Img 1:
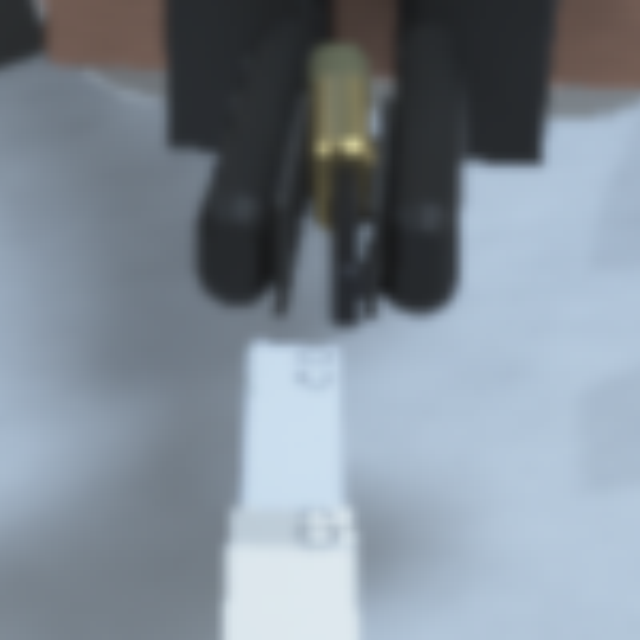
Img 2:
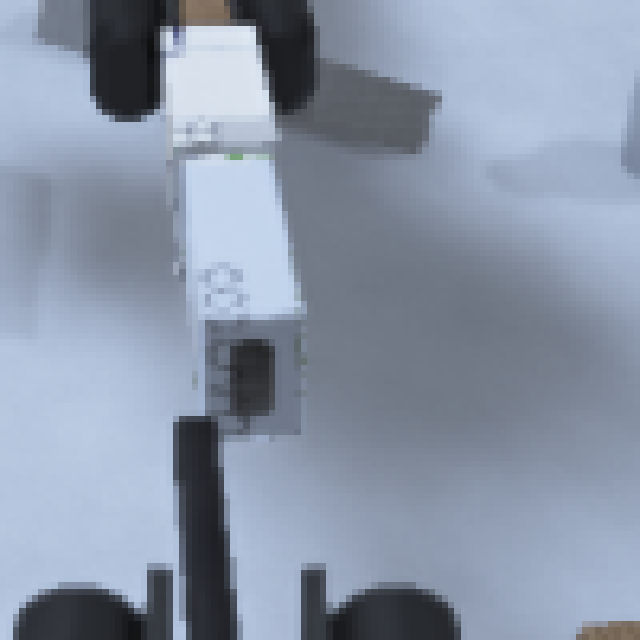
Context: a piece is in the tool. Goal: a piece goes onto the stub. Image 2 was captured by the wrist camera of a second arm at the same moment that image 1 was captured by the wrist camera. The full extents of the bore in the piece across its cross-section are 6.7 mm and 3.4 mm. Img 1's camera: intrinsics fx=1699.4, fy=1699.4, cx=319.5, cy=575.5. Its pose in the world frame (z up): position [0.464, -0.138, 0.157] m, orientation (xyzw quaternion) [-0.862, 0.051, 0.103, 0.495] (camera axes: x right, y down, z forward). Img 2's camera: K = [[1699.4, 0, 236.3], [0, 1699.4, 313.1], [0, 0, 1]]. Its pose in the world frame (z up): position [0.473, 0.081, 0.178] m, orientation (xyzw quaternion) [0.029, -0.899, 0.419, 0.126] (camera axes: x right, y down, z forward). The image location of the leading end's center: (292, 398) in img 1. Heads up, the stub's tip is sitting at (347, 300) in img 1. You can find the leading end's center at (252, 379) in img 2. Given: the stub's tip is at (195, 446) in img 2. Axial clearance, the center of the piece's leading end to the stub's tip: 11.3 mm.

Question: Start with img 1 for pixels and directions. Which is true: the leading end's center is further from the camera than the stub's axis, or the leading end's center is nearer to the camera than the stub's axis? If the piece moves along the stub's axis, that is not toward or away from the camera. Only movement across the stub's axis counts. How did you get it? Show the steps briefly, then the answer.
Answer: Img 1: leading end at (292, 398), stub at (347, 300)
Img 2: leading end at (252, 379), stub at (195, 446)
Let g be the gap along the axis, d the offset away from img 1's camera, and s the offset to the right in img 1
s ≈ -4.8 mm
In img 1 it looks 7.9 mm out along the axis: 0.44 g + 0.9 d + 0.03 s = 7.9
In img 2 it looks 4.4 mm out along the axis: 0.64 g - 0.76 d + 0.06 s = 4.4
Solving: g = 11.3 mm, d = 3.4 mm
So: further
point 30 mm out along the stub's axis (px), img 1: (354, 483)
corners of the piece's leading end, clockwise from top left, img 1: (247, 341), (338, 343), (335, 453), (248, 452)
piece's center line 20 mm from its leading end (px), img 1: (291, 542)
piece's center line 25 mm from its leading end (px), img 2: (226, 208)
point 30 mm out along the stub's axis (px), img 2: (174, 202)
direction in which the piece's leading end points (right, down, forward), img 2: [0.08, 0.54, -0.84]
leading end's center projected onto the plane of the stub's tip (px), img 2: (267, 484)
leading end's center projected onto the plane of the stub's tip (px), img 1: (293, 336)
